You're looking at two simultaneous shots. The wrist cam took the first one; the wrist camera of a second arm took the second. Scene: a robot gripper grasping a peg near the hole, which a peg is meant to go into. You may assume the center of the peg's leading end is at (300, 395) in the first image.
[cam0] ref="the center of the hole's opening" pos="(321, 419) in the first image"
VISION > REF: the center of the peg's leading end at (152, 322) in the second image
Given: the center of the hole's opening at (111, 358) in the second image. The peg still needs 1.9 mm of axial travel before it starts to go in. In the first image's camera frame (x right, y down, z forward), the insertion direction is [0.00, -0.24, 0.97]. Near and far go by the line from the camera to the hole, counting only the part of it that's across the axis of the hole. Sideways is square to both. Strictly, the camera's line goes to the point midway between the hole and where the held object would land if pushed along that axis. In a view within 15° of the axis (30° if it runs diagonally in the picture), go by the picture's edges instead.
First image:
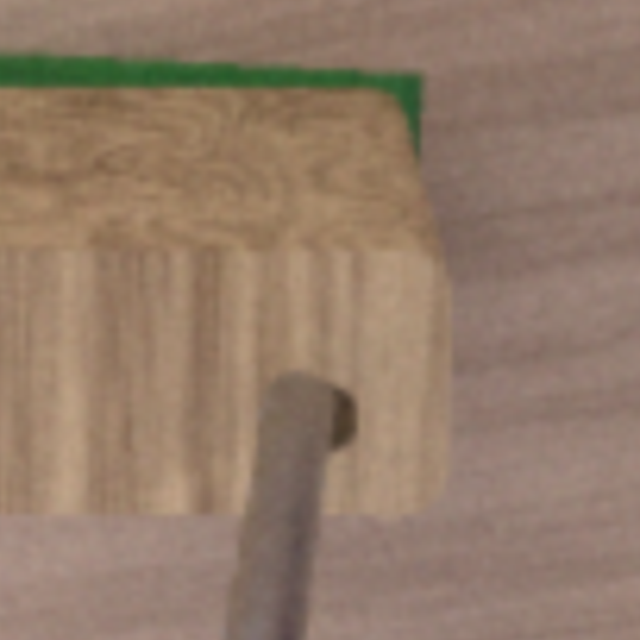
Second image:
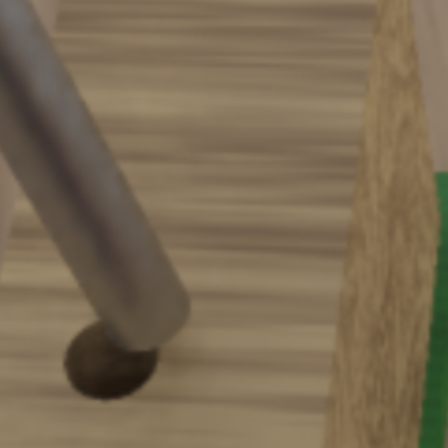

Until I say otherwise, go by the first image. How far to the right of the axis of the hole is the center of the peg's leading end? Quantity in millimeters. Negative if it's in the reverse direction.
-1.7
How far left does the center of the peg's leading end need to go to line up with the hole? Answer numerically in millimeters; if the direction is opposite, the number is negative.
-1.7
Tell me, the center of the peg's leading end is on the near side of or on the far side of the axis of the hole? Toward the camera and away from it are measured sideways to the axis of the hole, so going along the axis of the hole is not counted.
near side
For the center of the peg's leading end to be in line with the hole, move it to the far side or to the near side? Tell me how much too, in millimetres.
far side, 3.2 mm
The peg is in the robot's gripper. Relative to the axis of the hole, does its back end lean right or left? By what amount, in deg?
left, 7.7°
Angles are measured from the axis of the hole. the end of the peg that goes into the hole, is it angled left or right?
right
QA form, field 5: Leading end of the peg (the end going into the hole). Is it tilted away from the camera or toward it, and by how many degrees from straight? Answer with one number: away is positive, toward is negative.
-10.0°
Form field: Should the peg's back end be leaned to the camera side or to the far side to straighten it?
The back end should be leaned 10.0° to the camera side.
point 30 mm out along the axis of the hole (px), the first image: (338, 578)
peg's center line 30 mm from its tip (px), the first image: (267, 615)
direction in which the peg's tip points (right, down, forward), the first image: [0.12, -0.41, 0.90]
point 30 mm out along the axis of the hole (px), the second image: (16, 116)
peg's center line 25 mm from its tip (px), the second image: (19, 86)
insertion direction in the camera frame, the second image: [0.06, 0.56, 0.82]
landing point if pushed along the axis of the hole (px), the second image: (157, 335)
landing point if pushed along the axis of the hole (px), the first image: (299, 387)
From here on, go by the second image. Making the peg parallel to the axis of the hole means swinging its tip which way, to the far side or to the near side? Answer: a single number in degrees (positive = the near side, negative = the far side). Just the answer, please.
-10.8
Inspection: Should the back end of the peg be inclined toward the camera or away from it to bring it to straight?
The back end should be inclined 10.8° toward the camera.
